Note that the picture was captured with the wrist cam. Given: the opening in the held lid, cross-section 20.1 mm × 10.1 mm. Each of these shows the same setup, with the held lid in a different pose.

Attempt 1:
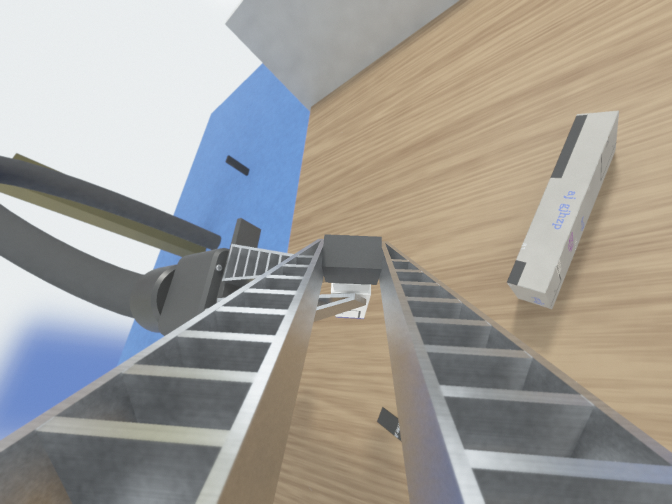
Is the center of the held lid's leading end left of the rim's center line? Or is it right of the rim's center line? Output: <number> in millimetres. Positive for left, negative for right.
0.1

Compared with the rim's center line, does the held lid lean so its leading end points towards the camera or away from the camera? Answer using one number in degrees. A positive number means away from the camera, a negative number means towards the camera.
0
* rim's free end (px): (351, 276)
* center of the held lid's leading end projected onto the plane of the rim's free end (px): (351, 276)
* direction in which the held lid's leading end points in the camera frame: [0.04, 0.39, 0.92]

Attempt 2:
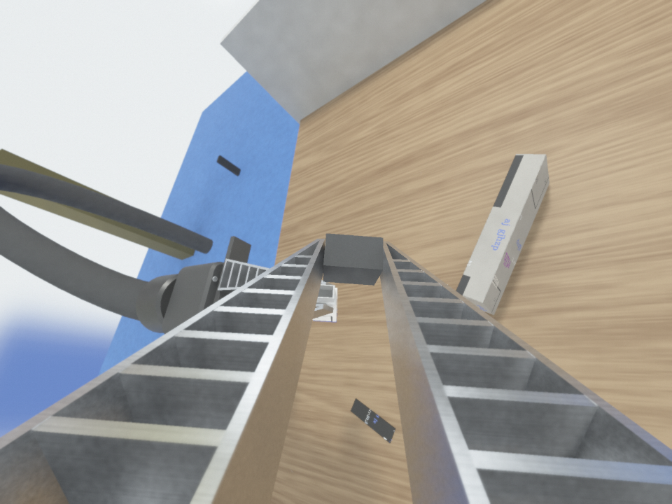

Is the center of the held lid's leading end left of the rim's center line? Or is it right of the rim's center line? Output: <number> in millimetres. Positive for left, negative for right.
-17.4

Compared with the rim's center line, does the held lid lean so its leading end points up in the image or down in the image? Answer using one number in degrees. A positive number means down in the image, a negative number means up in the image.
0
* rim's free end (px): (320, 290)
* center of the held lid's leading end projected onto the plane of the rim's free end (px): (345, 298)
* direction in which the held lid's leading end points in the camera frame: [-0.05, 0.40, 0.92]

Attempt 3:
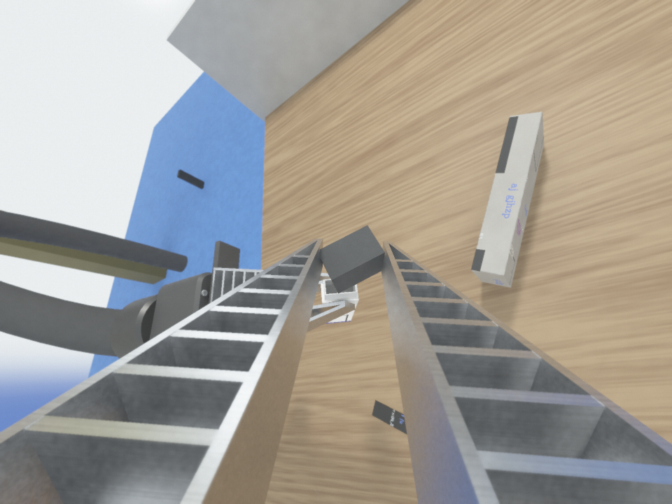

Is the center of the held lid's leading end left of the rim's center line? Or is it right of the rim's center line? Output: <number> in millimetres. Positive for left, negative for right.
-5.8

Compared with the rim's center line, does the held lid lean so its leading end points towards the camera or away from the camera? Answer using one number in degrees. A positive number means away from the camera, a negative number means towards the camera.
2
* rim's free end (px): (340, 285)
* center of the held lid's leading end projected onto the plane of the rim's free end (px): (350, 285)
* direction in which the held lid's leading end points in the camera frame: [0.13, 0.38, 0.92]

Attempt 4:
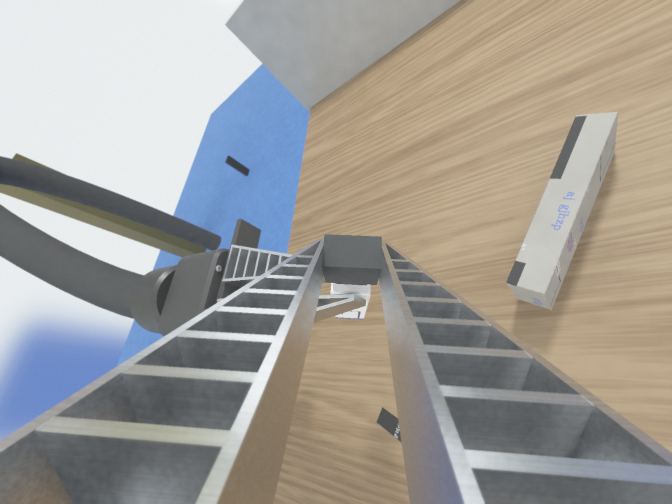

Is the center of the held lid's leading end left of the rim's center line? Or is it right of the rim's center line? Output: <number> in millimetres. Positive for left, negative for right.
0.0

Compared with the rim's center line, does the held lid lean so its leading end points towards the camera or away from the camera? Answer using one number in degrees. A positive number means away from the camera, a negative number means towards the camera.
0
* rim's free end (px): (351, 277)
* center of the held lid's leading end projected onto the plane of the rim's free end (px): (351, 277)
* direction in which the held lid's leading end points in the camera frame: [0.04, 0.40, 0.92]

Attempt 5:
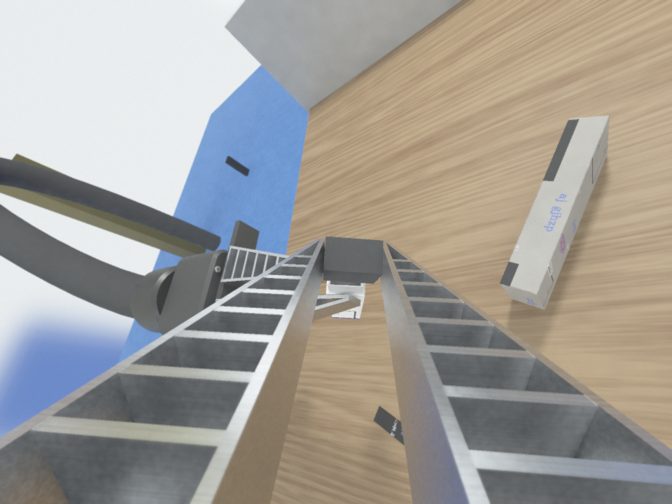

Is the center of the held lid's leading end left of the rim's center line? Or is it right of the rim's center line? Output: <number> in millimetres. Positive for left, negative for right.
-1.8

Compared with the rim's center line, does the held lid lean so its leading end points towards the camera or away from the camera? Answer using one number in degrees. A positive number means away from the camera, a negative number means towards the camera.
7
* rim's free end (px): (345, 278)
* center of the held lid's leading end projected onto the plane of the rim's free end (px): (349, 277)
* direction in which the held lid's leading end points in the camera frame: [-0.04, 0.29, 0.96]

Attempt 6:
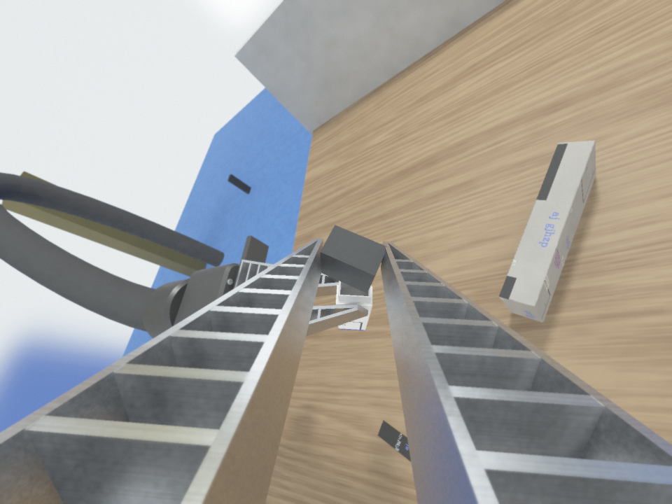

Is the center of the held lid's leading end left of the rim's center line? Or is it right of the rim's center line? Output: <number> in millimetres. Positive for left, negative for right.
3.4

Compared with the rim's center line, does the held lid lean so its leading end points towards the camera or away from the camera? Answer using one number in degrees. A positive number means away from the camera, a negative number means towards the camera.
0
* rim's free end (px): (354, 288)
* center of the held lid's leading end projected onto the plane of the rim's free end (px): (348, 290)
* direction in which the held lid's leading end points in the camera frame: [-0.04, 0.44, 0.90]

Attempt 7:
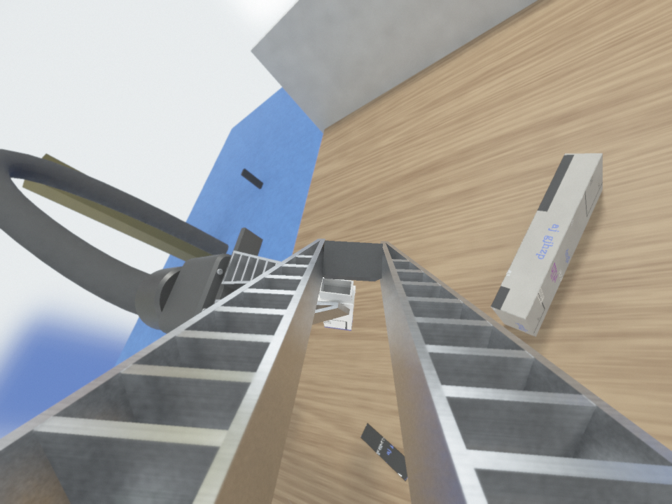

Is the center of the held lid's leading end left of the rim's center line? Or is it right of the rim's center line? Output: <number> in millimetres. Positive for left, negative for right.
-7.9

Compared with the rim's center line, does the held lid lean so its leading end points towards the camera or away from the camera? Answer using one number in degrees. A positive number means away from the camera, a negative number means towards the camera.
18
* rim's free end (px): (336, 286)
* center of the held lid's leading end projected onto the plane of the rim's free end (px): (349, 284)
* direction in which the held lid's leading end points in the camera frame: [0.01, 0.16, 0.99]
